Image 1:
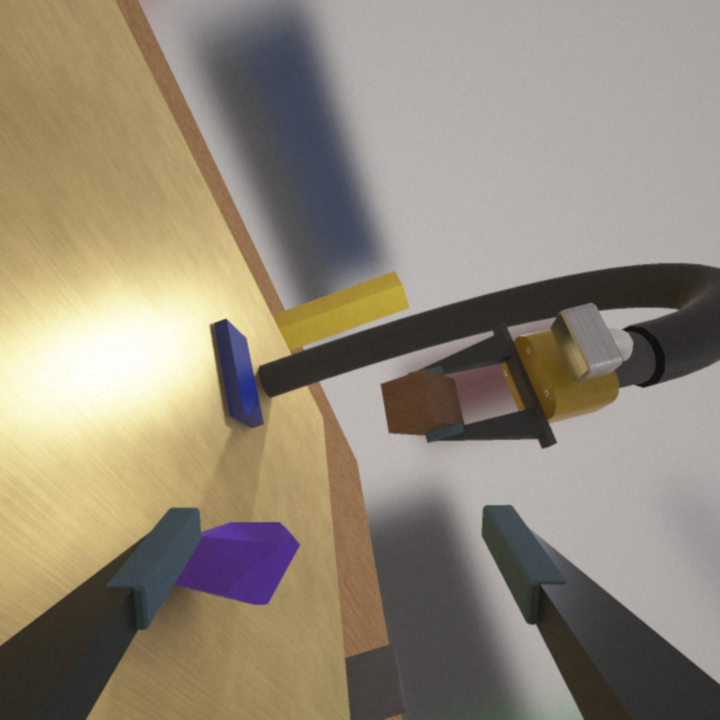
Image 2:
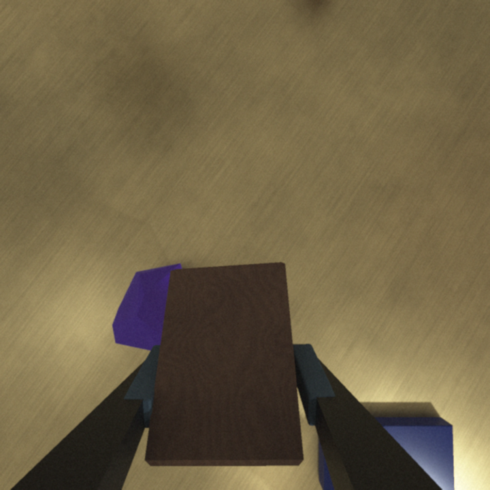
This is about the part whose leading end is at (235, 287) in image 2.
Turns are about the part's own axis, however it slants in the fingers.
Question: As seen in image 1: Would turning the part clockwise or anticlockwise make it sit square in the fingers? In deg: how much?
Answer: anticlockwise, 7°
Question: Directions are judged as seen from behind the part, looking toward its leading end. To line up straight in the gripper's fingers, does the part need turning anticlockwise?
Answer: no
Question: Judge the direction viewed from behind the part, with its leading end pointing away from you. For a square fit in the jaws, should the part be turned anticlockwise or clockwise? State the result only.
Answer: clockwise
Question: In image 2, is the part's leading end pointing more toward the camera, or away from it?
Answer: away
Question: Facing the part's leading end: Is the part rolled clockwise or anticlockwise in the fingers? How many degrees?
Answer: clockwise, 7°
